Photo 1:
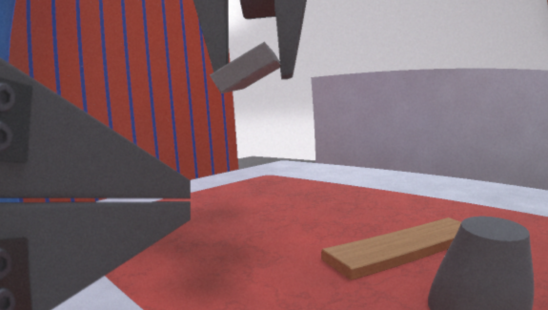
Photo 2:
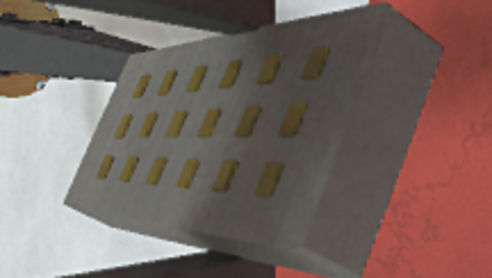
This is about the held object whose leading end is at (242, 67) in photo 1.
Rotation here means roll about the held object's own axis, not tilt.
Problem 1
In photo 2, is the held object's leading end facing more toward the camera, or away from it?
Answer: away
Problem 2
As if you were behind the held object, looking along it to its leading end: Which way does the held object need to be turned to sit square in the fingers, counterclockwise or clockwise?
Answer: counterclockwise
